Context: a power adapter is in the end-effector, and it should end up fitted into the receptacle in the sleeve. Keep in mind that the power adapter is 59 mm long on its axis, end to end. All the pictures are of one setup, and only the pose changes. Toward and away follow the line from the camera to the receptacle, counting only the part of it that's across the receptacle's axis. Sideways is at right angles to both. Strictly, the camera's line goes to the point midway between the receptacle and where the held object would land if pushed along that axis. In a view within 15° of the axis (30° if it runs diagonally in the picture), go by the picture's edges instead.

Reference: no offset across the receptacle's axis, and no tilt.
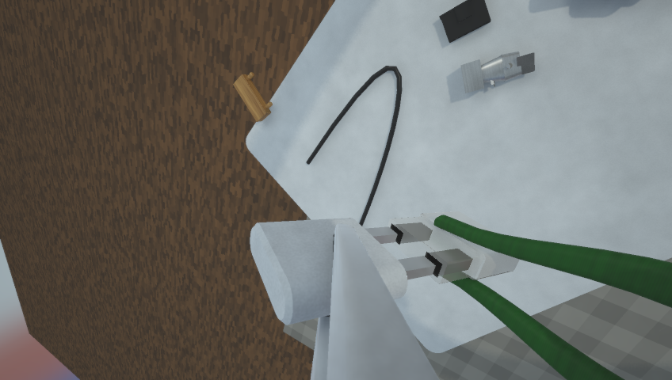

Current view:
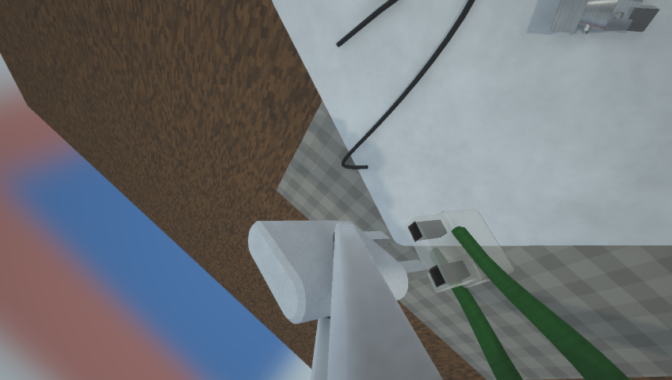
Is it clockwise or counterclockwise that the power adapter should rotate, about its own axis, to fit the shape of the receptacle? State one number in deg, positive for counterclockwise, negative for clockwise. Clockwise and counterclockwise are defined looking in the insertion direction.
-31.8
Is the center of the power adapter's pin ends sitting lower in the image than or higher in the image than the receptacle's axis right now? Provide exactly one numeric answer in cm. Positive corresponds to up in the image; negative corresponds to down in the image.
0.18
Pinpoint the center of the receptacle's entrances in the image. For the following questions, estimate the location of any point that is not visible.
[425, 253]
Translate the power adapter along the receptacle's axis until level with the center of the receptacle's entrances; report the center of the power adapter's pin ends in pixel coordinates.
[433, 247]
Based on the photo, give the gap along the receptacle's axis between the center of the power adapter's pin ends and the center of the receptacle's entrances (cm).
1.83 cm

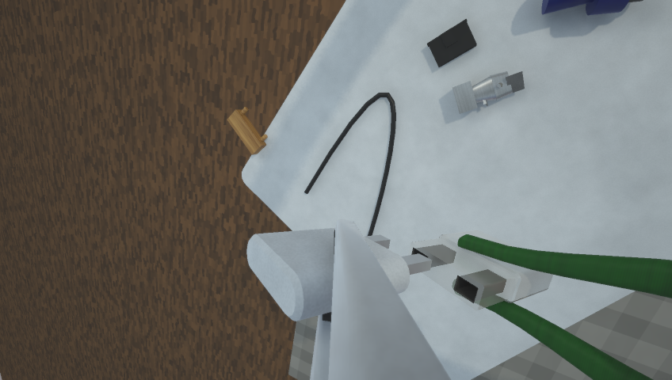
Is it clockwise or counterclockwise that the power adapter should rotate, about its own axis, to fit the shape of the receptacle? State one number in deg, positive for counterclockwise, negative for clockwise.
-4.6
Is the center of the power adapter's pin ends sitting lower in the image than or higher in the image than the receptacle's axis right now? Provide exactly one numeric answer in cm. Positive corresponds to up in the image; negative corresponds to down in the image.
1.05
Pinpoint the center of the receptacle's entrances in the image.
[440, 272]
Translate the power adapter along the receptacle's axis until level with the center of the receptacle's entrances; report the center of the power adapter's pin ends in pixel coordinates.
[411, 249]
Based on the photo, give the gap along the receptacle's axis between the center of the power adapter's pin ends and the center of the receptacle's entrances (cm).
0.41 cm

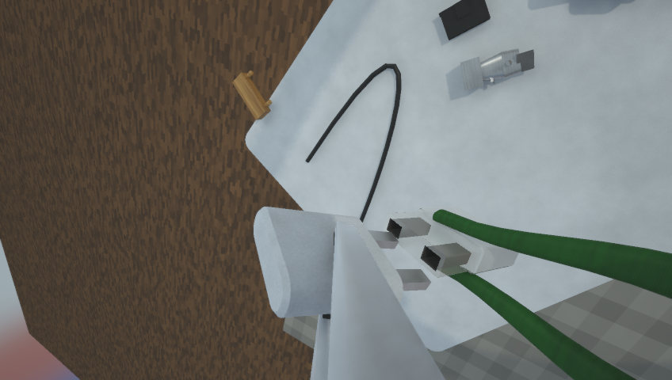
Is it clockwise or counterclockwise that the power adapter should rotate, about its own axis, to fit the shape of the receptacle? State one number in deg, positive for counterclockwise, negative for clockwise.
8.8
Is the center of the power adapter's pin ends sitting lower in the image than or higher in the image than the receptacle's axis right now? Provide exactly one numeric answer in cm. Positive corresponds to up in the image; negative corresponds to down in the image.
-0.62
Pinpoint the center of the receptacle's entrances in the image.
[410, 242]
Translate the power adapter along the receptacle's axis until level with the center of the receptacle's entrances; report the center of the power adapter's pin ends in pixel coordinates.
[410, 258]
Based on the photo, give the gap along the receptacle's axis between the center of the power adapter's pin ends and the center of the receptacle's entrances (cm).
0.12 cm

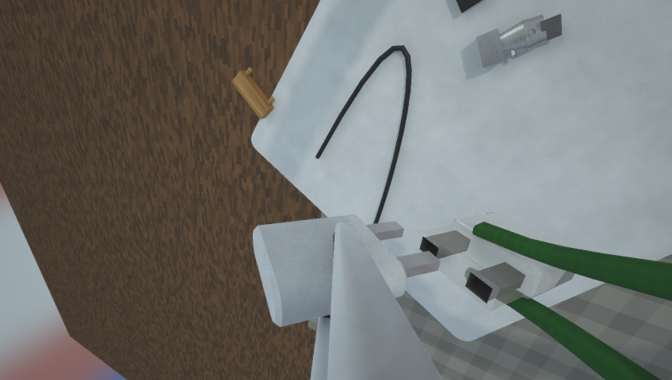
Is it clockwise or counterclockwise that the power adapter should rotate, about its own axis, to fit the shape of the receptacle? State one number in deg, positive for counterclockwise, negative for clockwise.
0.0
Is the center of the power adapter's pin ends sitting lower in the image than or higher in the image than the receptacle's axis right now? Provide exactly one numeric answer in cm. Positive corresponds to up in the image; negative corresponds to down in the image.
1.11
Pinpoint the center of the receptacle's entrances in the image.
[451, 266]
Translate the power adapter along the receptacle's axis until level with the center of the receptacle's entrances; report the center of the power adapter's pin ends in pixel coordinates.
[418, 242]
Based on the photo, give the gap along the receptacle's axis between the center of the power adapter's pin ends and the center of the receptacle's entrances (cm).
0.13 cm

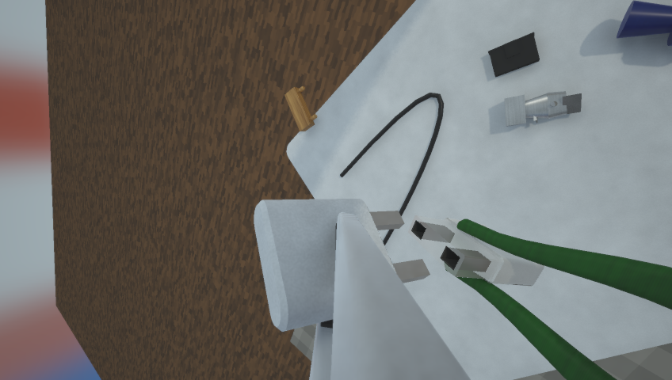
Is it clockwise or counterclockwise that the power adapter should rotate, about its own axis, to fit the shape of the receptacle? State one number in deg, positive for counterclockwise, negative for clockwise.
28.9
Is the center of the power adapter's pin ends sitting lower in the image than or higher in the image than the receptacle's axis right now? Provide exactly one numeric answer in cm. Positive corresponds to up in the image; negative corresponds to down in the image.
-0.12
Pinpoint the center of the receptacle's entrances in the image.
[432, 242]
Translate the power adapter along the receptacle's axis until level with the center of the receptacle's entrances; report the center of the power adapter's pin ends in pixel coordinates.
[436, 246]
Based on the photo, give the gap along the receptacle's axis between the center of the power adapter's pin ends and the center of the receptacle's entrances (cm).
1.34 cm

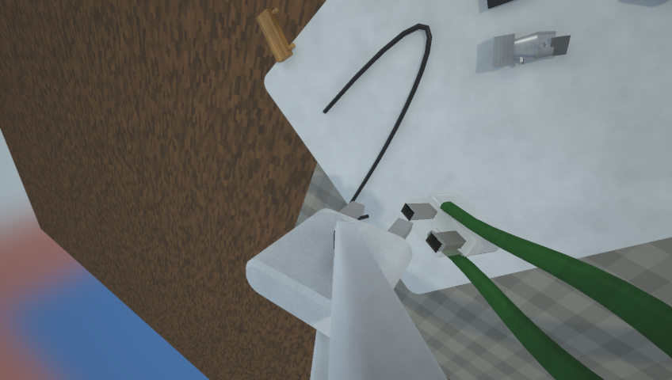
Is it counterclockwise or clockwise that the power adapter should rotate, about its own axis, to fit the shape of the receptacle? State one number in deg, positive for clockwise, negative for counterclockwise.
14.0
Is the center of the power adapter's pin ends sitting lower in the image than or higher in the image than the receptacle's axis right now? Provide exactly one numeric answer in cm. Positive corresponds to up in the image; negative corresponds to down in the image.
0.66
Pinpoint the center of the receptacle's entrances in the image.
[419, 226]
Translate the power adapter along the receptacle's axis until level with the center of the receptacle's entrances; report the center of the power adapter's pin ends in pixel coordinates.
[429, 212]
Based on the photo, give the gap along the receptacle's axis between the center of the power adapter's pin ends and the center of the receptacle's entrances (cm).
2.96 cm

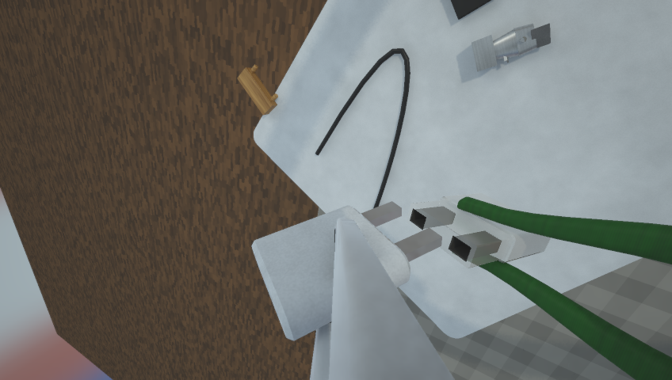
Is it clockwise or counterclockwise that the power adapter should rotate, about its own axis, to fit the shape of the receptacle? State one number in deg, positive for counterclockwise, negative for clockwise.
0.0
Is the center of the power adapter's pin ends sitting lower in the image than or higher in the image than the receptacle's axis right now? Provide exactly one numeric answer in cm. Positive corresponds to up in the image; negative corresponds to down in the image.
0.56
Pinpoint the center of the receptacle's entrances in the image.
[436, 232]
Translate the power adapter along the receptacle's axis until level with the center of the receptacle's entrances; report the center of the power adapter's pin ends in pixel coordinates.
[431, 218]
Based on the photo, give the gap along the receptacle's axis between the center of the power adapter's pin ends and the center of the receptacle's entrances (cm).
0.82 cm
